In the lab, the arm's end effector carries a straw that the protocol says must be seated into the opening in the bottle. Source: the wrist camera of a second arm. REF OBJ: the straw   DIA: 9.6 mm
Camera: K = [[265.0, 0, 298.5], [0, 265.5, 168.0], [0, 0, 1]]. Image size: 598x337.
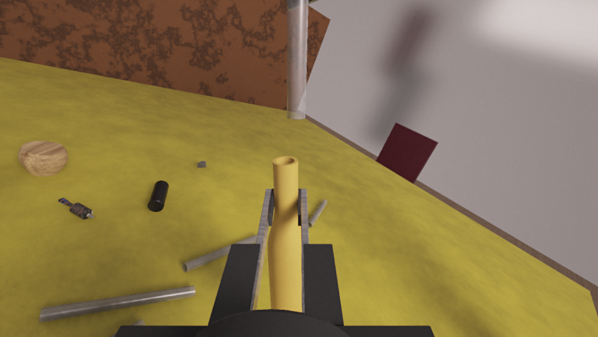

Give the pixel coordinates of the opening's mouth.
(285, 160)
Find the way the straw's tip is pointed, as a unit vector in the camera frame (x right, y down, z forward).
[-0.02, 0.93, 0.38]
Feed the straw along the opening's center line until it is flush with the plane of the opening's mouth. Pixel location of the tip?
(296, 165)
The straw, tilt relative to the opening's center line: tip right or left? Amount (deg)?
left, 1 deg
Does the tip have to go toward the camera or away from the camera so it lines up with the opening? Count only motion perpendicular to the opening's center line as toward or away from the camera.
away
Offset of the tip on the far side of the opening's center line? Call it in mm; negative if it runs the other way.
-7.0
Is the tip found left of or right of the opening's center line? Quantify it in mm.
right, 6.4 mm
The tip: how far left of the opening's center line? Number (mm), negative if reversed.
-6.4
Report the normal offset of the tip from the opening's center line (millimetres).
9.5 mm
